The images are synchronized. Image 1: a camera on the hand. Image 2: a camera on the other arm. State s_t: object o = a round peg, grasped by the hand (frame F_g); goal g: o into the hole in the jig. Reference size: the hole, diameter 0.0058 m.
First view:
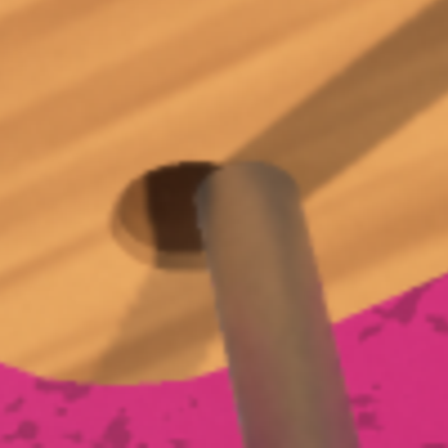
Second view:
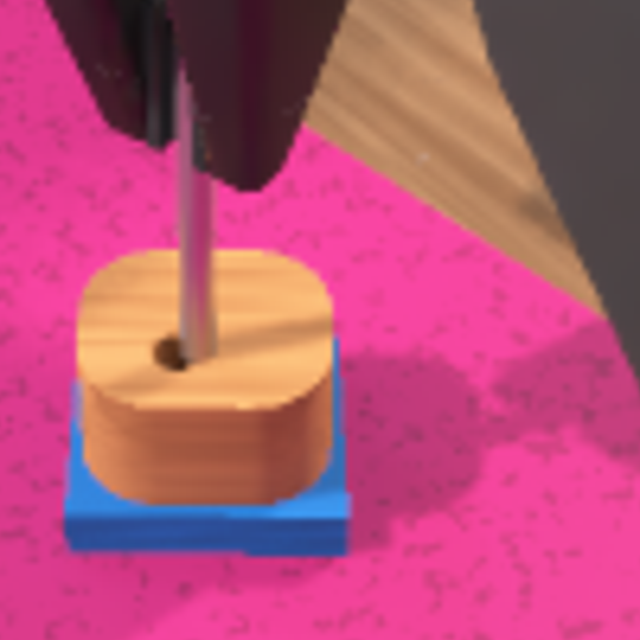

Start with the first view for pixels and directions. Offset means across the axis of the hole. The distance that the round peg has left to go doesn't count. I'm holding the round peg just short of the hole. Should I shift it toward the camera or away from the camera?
I should shift it away from the camera.
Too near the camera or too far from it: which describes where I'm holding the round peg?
Too near the camera.
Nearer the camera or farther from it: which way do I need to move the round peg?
Farther from it.
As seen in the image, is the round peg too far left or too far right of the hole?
Too far right
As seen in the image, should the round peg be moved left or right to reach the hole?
Left
